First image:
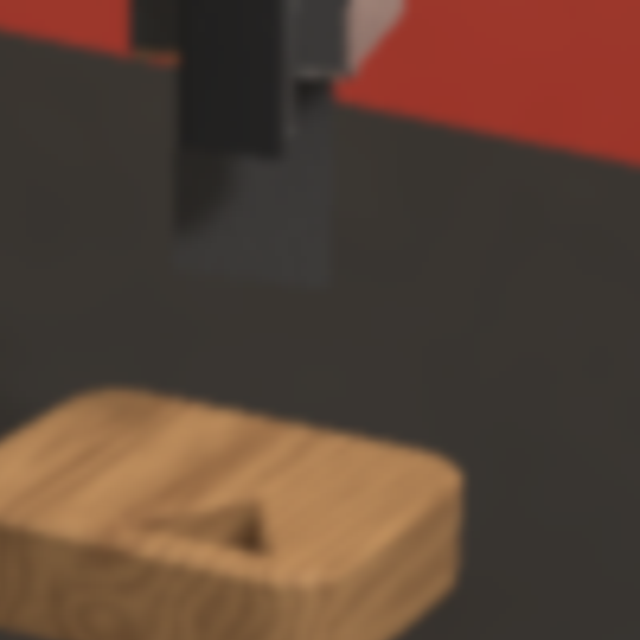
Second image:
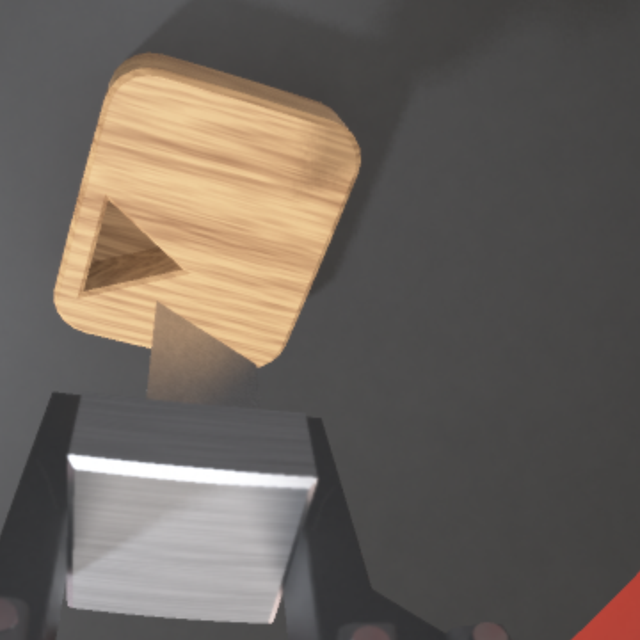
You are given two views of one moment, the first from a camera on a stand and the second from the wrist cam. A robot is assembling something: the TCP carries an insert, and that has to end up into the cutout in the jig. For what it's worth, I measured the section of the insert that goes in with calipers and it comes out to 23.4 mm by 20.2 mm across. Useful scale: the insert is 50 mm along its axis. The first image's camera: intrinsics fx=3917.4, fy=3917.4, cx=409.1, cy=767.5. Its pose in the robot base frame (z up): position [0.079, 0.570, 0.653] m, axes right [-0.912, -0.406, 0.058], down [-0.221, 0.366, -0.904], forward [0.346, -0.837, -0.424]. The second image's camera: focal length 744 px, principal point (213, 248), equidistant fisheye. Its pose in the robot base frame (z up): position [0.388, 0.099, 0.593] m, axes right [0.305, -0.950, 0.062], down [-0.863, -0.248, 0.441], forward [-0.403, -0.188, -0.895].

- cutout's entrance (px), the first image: (214, 522)
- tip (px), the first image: (263, 263)
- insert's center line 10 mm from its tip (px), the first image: (264, 198)
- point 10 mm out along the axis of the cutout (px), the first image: (217, 459)
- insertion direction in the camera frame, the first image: [-0.06, 0.90, 0.42]
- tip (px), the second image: (186, 357)
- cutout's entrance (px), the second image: (124, 256)
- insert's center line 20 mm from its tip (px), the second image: (184, 423)
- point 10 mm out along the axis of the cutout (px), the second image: (122, 277)
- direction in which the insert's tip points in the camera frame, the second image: [-0.02, -0.43, 0.90]
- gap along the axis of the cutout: 36.0 mm
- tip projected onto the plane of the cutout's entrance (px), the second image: (181, 269)
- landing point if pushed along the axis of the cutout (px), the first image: (252, 493)
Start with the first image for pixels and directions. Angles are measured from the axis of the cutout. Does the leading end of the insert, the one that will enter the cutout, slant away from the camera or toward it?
away
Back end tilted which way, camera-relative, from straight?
Toward the camera.
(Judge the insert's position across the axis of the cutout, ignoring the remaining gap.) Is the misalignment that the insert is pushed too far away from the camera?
Yes
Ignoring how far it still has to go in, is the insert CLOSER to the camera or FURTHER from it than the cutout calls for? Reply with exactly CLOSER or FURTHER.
FURTHER
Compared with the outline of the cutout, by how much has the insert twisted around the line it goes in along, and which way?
Anticlockwise, 10°.
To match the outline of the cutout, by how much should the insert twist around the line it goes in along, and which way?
Clockwise, 10°.
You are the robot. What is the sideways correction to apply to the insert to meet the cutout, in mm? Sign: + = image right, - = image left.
-5.4 mm
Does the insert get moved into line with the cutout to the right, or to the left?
left
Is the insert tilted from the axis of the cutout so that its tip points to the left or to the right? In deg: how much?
right, 1°
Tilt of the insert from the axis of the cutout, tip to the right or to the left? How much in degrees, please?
right, 1°
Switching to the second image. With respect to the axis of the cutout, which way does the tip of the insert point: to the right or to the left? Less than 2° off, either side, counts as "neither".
right
